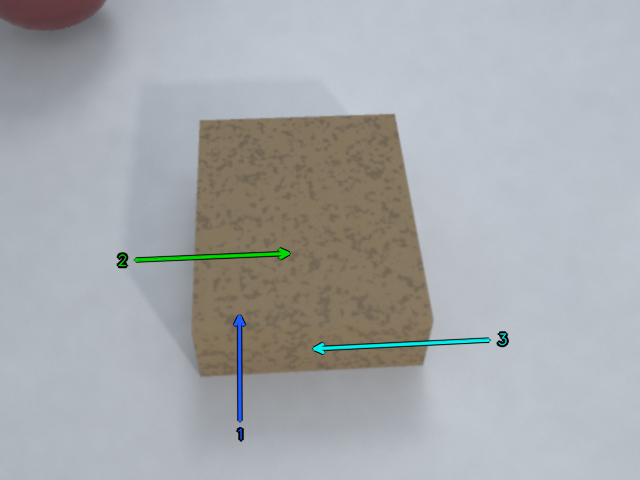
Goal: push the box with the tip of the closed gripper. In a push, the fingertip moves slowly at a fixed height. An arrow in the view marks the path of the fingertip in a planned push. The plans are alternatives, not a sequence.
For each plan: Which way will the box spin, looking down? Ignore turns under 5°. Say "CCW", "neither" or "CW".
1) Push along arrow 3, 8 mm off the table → CW
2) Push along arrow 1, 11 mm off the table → CW
